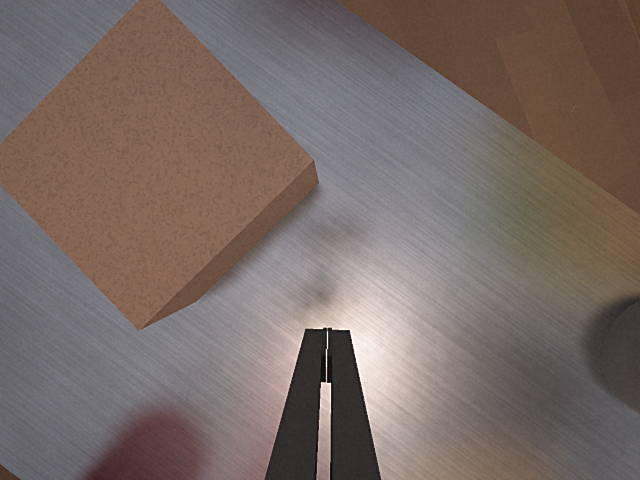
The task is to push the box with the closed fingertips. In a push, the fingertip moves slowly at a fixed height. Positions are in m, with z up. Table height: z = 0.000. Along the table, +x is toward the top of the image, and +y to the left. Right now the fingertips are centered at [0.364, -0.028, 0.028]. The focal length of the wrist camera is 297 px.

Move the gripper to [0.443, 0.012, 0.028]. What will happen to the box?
It slides, and turns counterclockwise by about 30° (seen from above).
